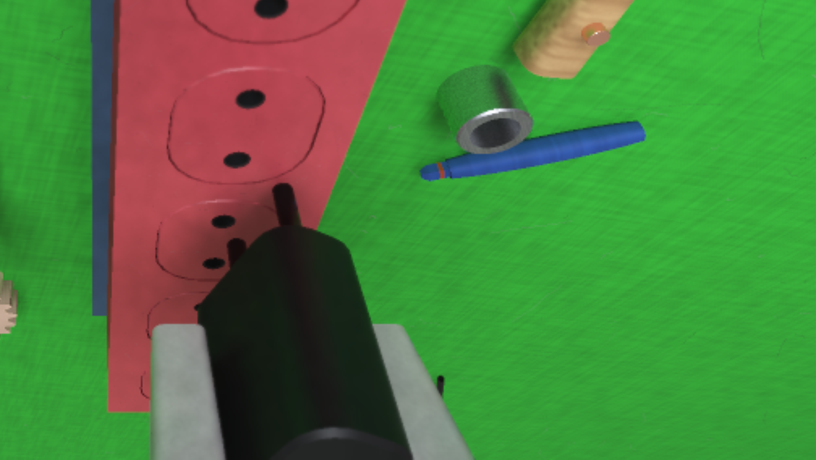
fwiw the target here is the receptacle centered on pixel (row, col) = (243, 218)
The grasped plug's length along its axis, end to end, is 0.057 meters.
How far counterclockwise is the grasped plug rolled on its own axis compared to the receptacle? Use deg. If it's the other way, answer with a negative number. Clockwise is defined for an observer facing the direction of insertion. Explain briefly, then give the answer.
Across its tip, its midline runs from [250, 213] to [266, 219]
Matched to the receptacle, that would run from [248, 216] to [268, 217]
So it's rolled about 24° clockwise
So: -24

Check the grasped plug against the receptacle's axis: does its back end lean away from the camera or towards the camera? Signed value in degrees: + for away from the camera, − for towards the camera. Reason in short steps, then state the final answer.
If it were straight, the grasped plug would be seen about 59° from end-on
It's seen about 47° from end-on
Its back end leans 59 - 47 = 12° towards the camera, so its tip points away from the camera
So: -12

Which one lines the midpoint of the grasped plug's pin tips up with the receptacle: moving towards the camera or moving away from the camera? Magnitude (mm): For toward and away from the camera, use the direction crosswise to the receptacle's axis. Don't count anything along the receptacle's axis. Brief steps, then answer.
Tip at [258, 216], receptacle at [218, 243]
Gap along the axis ≈ 2.5 mm
Pushed straight in, it lands at [256, 206]
Its miss has a component of 32.3 px towards the camera
Scale that way ≈ 2.32 px/mm
Offset = 32.3 / 2.32 = 13.9 mm
So: away, 13.9 mm

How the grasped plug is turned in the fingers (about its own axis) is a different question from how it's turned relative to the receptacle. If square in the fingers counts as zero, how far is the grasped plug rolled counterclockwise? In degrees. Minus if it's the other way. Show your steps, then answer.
Across its tip, its midline runs from [250, 213] to [266, 219]
Square in the fingers, that would run from [248, 216] to [268, 217]
So it's rolled about 25° clockwise
So: -25
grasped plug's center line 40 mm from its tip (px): [289, 390]
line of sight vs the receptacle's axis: 61 degrees
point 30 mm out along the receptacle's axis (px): [236, 375]
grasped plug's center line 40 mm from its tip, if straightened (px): [295, 413]
